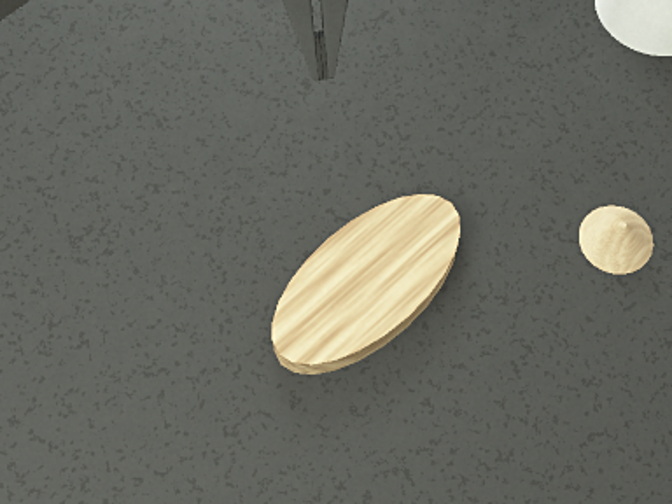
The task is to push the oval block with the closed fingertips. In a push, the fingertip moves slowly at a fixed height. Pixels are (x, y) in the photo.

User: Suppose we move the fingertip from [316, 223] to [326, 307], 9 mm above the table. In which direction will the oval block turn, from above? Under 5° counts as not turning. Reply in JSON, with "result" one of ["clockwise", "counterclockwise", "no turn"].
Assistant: {"result": "counterclockwise"}
